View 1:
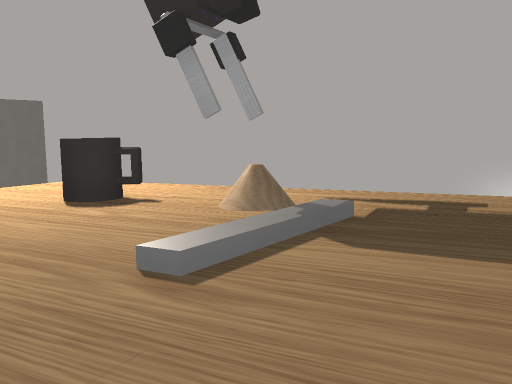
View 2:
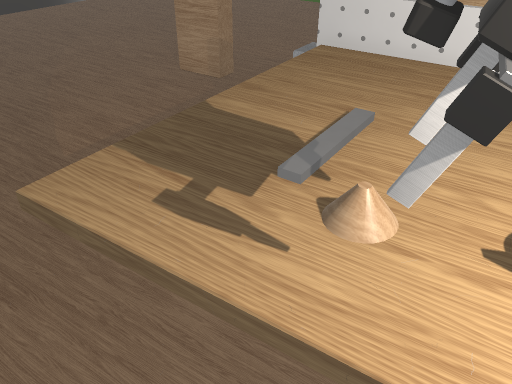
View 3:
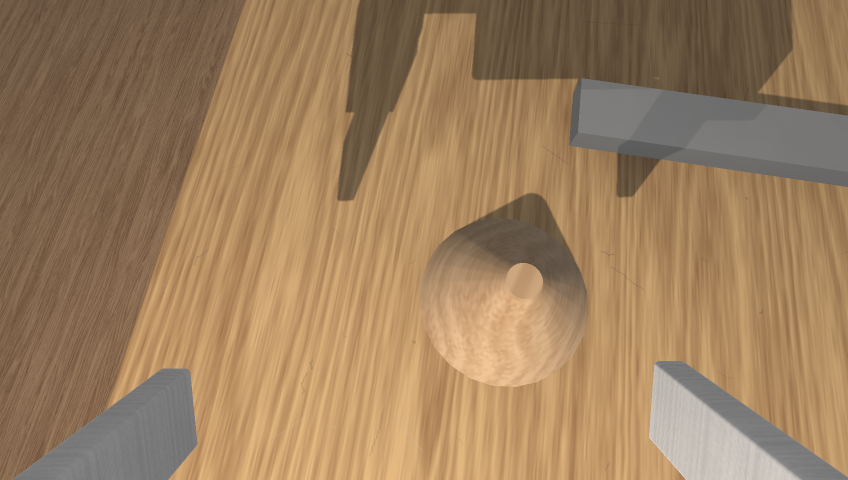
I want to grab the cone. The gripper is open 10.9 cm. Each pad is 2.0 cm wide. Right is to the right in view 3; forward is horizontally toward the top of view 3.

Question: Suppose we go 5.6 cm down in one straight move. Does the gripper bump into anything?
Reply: No.
